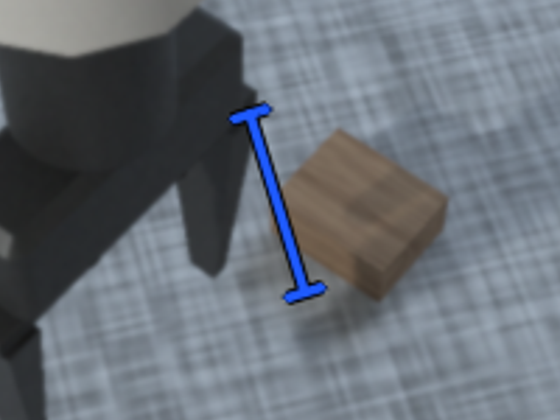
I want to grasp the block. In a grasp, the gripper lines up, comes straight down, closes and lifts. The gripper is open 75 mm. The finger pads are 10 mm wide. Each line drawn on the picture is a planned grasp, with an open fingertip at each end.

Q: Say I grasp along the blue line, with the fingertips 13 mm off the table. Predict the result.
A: It slips out as the fingers close.
